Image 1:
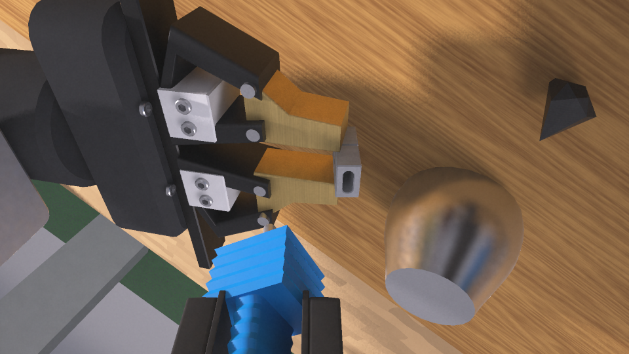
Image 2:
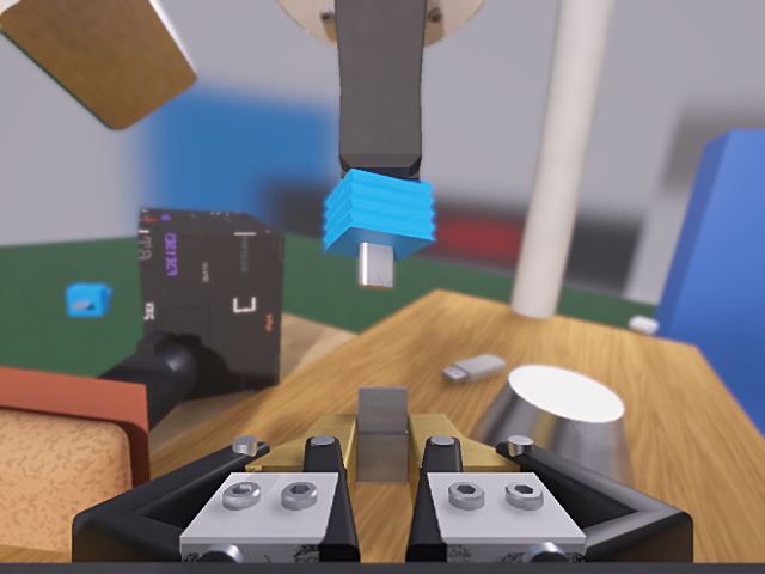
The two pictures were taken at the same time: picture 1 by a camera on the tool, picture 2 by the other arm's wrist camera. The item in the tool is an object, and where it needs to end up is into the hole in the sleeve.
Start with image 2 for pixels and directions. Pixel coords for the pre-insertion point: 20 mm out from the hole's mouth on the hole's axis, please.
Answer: (382, 313)
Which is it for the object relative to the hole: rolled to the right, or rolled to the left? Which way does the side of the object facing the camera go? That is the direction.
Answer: right
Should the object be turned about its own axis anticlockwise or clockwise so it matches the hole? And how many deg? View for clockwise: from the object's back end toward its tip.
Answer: clockwise, 25 degrees
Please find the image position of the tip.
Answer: (376, 286)
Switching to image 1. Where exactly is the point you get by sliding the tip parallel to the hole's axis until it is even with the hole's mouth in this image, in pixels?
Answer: (280, 178)
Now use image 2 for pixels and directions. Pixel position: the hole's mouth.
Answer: (382, 386)
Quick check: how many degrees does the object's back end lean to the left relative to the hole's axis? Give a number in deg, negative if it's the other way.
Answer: 0
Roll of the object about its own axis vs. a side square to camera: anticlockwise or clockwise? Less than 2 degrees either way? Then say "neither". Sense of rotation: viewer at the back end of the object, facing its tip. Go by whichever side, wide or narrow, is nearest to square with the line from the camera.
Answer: anticlockwise
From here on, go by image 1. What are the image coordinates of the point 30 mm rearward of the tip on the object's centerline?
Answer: (263, 342)
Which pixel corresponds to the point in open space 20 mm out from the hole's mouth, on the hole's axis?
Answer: (352, 229)
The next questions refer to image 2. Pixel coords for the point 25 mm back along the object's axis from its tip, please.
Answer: (376, 187)
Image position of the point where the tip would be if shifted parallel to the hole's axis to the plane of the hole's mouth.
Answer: (375, 389)
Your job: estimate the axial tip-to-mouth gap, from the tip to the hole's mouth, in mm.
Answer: 23.2 mm
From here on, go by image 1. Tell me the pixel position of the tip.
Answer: (274, 233)
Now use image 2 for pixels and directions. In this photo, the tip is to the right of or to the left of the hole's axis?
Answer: left
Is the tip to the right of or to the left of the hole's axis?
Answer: left
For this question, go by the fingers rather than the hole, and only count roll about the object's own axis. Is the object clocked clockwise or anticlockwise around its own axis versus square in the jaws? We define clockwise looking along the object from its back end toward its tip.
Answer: anticlockwise
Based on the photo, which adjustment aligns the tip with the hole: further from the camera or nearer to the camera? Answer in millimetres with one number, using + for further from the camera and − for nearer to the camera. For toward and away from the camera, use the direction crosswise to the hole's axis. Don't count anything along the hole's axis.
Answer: +21.0
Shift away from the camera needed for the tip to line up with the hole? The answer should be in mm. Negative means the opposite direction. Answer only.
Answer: +21.0
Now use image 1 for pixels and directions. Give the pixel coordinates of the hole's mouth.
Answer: (348, 182)
